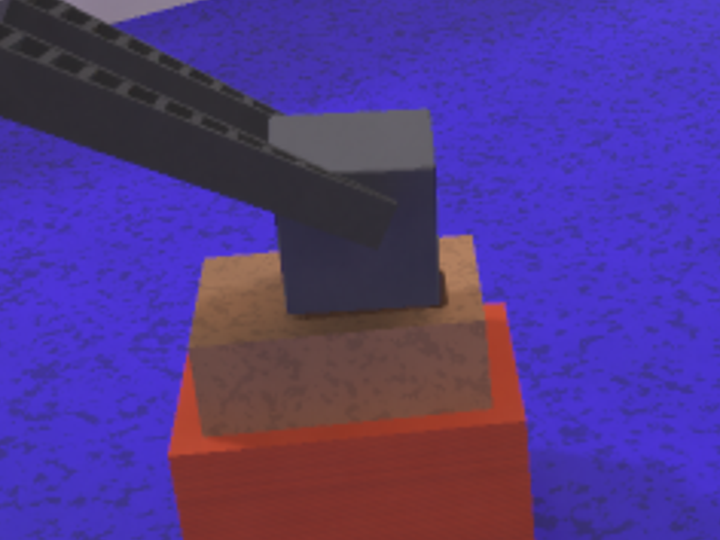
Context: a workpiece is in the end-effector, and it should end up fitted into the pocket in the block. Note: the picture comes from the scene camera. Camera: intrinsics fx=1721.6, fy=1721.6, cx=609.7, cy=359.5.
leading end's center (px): (363,280)
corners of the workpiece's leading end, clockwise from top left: (288,255), (434,246), (439,305), (288,314)
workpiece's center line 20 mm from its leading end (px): (358,220)
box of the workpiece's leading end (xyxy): [288, 246, 439, 314]
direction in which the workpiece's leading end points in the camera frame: [-0.04, 0.70, 0.71]
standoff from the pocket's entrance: 7.4 mm
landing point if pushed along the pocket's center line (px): (366,306)
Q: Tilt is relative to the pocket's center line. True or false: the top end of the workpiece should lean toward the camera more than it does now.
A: False
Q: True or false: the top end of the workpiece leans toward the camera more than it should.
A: True
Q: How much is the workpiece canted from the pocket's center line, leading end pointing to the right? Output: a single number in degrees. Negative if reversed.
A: -1
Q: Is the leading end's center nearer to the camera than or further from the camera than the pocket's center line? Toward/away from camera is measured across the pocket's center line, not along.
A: nearer
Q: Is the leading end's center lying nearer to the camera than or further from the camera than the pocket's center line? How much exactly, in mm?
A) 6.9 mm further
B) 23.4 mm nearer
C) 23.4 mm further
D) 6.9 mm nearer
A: D
